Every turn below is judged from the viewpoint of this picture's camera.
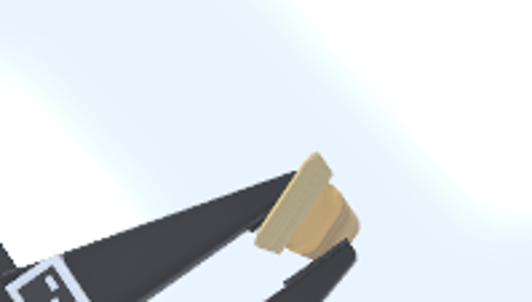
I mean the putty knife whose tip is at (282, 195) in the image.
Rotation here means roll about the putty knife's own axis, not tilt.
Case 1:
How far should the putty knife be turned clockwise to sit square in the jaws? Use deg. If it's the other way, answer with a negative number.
21.4
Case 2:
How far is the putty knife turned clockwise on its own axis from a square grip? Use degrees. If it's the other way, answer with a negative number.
-21.4
